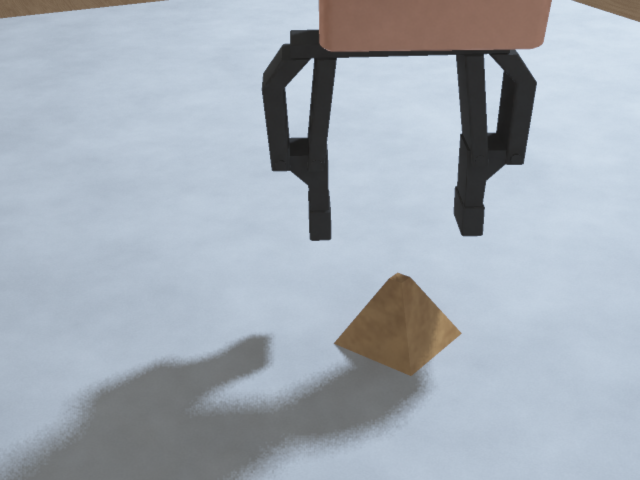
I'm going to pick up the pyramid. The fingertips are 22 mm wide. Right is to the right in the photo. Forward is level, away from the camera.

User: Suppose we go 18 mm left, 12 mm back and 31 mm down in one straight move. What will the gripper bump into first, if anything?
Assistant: The pyramid
